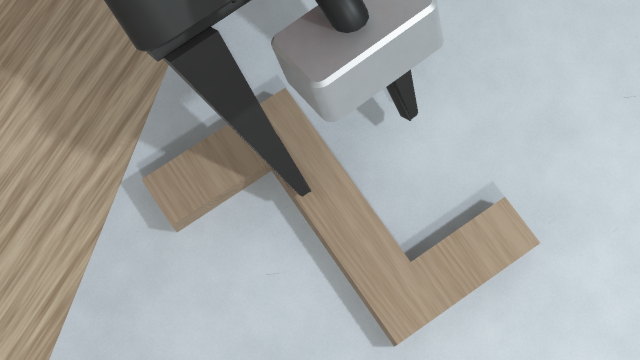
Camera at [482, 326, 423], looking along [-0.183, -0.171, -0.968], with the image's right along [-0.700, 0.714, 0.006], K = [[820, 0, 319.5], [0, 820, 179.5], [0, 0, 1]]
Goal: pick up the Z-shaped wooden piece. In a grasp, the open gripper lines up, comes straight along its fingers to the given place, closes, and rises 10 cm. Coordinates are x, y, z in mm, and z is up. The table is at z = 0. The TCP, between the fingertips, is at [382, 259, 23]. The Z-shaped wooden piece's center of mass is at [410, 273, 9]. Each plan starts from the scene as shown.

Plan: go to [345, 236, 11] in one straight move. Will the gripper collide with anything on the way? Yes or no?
Yes

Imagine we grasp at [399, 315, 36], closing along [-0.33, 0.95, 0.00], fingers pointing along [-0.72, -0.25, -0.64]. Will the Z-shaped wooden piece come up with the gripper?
No

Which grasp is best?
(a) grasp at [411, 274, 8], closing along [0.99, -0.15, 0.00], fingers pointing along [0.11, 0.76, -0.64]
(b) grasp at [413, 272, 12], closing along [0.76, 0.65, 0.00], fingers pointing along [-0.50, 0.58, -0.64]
(a)

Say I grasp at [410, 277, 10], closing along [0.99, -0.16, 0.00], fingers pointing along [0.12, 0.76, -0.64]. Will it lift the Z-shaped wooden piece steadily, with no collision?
Yes.

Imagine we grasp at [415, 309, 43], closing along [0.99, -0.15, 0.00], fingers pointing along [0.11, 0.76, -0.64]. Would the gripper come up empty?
Yes.

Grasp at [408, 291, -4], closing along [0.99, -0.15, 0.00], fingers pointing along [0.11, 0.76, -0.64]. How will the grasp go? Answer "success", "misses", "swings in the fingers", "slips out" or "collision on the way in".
collision on the way in
